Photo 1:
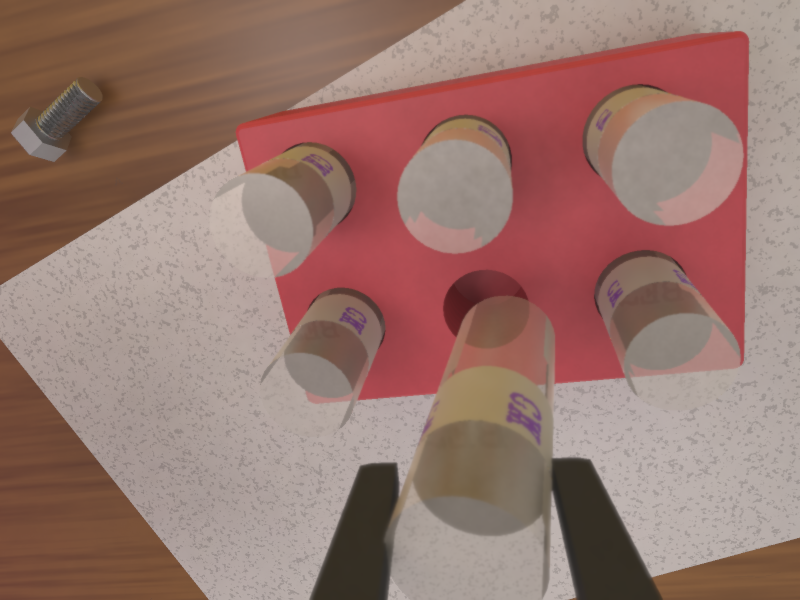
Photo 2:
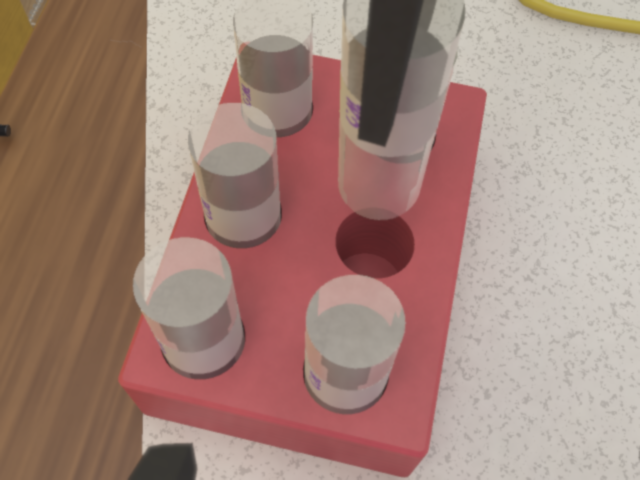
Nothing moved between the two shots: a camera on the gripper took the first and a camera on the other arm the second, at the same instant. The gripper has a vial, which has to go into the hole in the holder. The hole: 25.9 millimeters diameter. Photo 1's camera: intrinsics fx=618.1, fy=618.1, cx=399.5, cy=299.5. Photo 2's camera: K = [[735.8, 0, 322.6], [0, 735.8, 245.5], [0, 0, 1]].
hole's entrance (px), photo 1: (485, 310)
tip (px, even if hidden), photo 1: (506, 338)
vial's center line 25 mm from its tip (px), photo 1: (497, 385)
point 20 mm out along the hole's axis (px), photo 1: (484, 339)
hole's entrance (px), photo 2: (375, 242)
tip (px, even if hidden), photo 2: (379, 183)
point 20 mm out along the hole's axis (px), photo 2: (381, 212)
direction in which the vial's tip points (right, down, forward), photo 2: [0.01, 0.37, 0.93]
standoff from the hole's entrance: 25.6 mm
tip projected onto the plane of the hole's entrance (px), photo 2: (371, 224)
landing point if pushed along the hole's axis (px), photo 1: (505, 300)
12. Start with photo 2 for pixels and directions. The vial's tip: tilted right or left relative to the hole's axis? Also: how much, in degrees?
1° right
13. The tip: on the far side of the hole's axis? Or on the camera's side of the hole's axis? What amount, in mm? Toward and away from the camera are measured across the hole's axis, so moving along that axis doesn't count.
6.3 mm to the far side
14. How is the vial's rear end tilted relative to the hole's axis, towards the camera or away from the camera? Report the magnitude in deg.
5° towards
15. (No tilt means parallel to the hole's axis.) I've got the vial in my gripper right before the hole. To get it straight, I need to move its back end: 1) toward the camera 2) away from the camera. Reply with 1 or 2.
2
